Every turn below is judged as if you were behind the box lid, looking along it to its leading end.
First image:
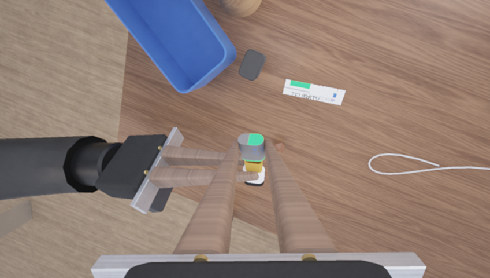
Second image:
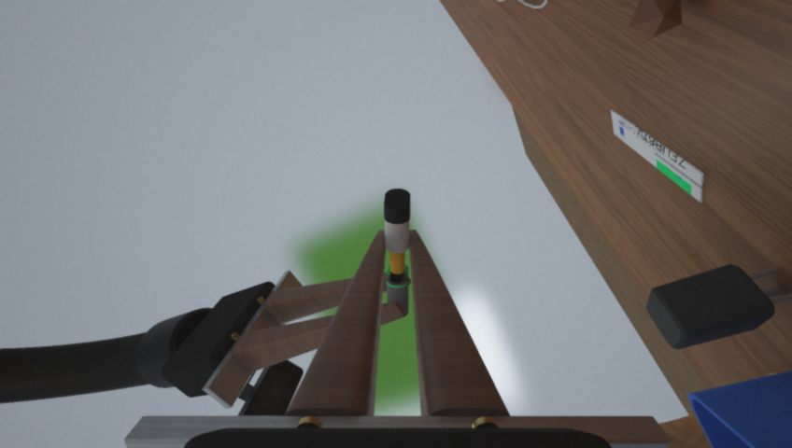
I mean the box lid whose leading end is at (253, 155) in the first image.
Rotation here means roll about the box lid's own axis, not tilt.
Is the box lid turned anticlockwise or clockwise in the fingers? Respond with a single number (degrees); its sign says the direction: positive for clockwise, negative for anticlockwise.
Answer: 10
